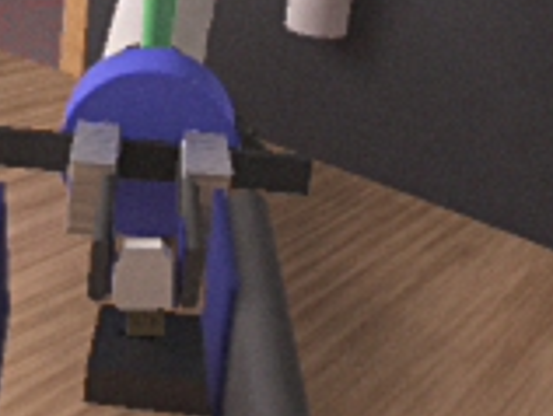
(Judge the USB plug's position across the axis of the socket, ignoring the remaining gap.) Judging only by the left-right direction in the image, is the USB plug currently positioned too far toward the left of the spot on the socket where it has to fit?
No

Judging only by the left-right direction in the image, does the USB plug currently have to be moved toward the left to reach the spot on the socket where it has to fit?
Yes

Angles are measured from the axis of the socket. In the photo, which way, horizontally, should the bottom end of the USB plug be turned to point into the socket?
Left

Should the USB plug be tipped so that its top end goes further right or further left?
right
